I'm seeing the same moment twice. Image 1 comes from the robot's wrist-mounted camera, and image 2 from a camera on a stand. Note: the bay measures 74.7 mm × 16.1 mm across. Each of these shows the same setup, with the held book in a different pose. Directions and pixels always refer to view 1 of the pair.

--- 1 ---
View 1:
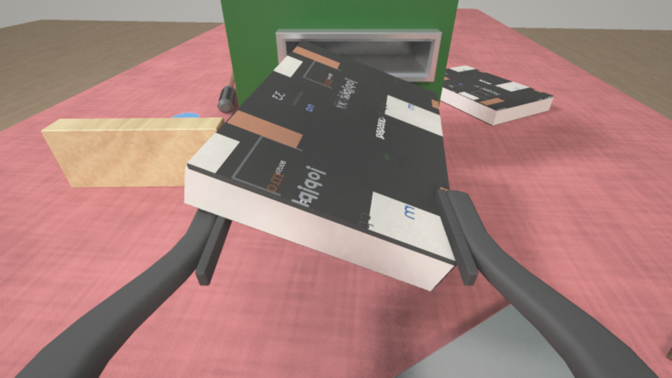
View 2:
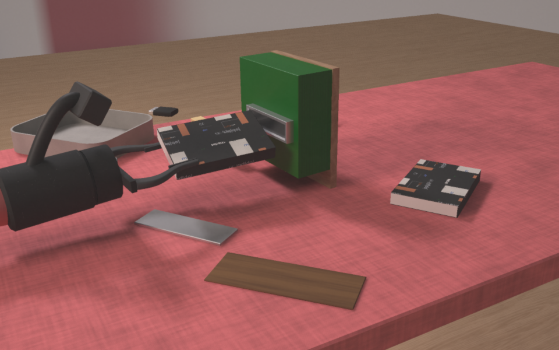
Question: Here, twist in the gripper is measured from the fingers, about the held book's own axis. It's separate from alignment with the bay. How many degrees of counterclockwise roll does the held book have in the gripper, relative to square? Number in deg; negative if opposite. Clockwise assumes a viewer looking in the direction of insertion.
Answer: -18

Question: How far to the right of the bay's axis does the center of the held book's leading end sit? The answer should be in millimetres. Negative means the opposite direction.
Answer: 1.6

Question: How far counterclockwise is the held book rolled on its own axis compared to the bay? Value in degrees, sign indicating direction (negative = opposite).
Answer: -18
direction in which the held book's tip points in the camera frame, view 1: [0.18, -0.61, 0.77]
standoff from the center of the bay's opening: 6.4 mm

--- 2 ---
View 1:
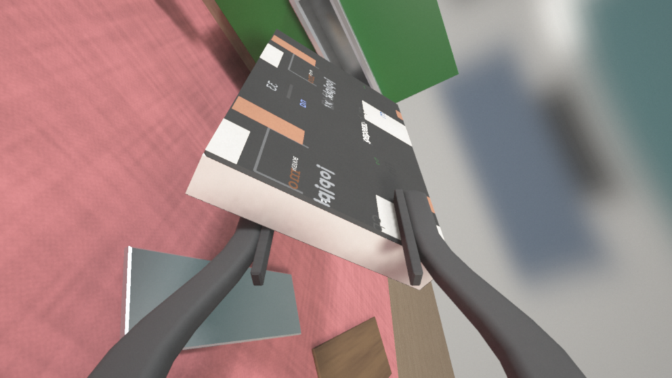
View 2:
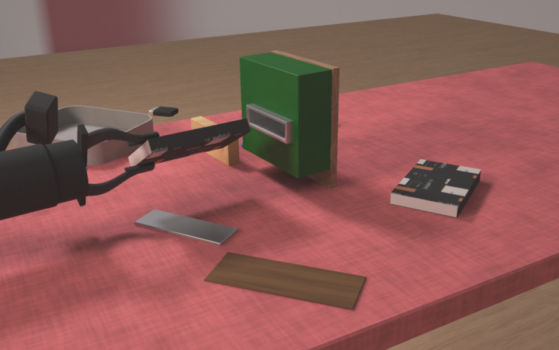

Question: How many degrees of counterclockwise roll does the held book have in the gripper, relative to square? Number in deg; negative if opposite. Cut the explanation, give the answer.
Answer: -32

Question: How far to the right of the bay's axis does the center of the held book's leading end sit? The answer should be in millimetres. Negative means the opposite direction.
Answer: -4.0

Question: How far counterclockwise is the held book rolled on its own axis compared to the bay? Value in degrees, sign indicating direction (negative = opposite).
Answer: 31
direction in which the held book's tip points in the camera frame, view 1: [0.00, -0.61, 0.79]
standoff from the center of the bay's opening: 40.0 mm

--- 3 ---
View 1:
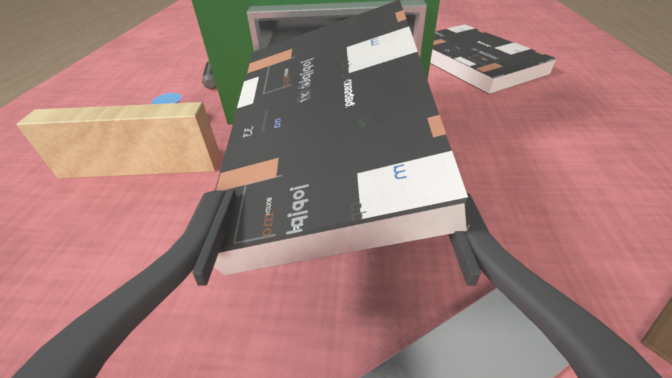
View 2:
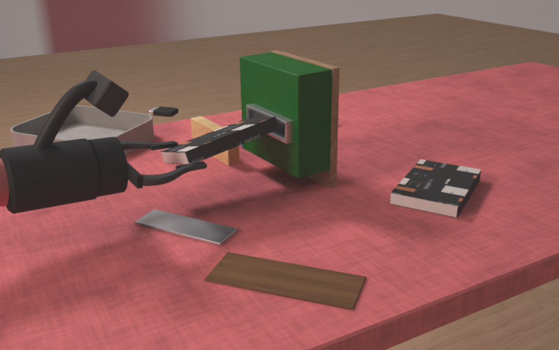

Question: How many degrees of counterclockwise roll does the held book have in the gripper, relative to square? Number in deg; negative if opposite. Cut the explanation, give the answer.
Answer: 19

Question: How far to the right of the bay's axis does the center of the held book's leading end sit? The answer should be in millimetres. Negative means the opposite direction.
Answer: -4.8

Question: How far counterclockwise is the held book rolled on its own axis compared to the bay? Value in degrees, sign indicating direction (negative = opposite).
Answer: 17
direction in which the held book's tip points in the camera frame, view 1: [-0.02, -0.77, 0.64]
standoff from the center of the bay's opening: 2.2 mm
